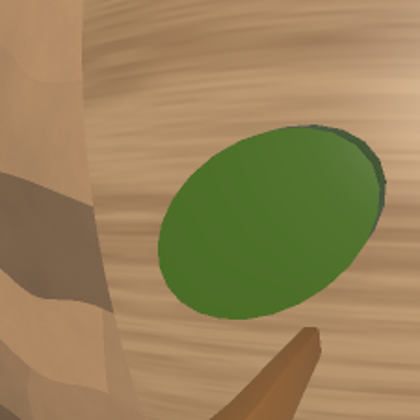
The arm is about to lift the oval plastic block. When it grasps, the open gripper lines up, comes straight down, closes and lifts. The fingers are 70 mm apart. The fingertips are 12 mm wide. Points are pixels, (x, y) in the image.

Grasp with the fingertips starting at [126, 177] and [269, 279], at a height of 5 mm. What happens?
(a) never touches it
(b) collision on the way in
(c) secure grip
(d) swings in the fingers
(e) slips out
b
